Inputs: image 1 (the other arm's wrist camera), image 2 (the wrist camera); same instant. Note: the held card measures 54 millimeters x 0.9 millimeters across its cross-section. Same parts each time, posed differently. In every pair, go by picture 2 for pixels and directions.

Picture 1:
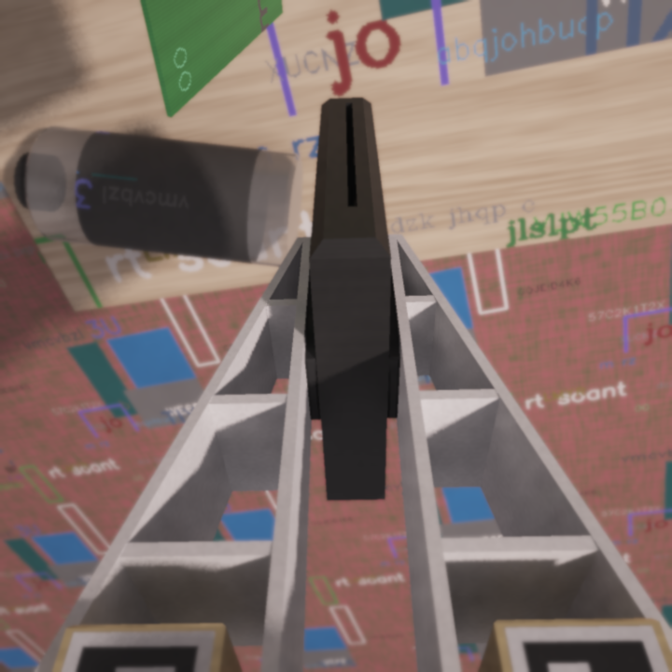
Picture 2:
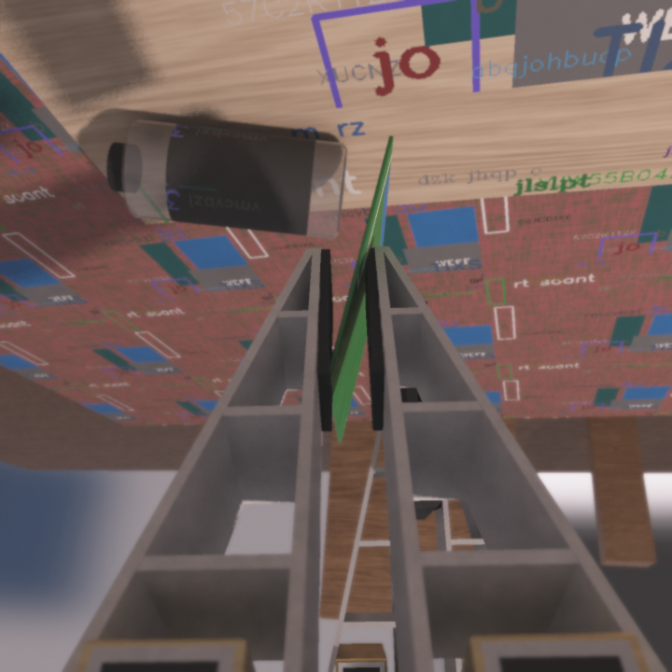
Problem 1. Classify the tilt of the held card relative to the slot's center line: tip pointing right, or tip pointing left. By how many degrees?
1.0° left

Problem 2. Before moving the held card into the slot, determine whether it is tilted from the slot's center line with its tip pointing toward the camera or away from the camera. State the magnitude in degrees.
5.2° away

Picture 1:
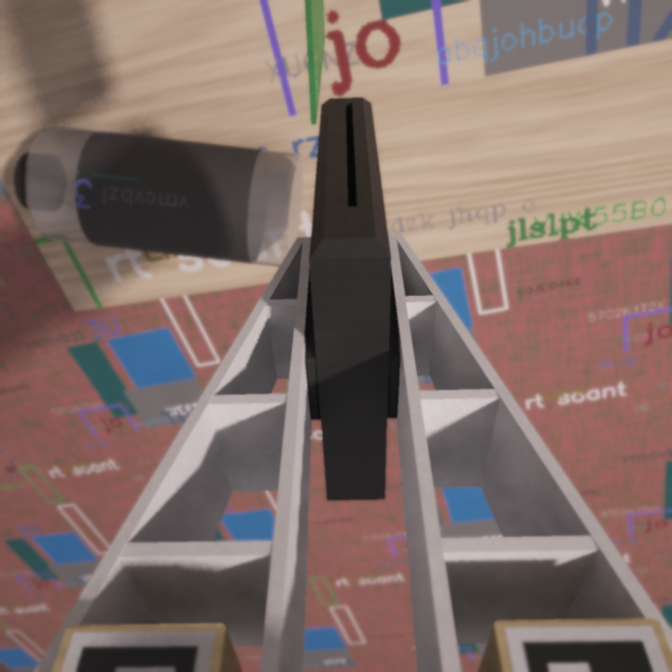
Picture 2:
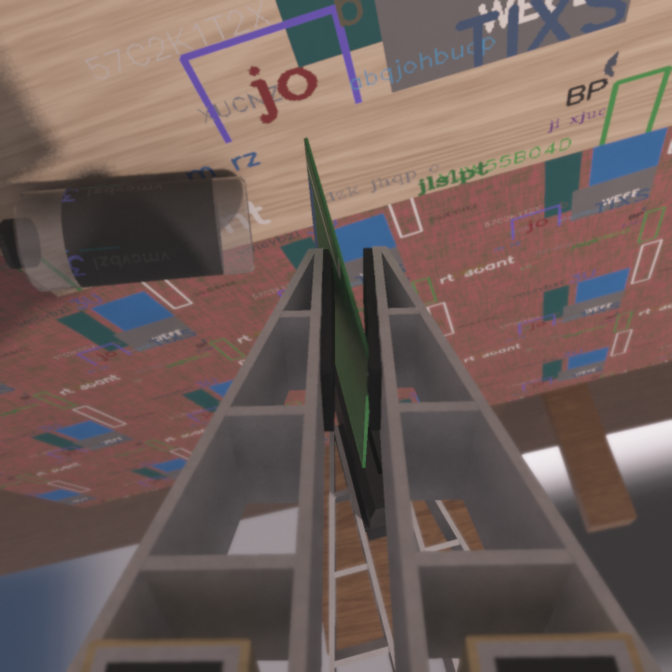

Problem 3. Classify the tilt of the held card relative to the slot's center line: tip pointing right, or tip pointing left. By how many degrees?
0.6° left

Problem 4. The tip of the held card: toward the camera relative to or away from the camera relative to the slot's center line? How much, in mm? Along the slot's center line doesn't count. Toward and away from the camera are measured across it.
1 mm toward

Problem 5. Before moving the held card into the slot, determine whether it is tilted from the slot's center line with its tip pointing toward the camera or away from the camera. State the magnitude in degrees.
0.1° away
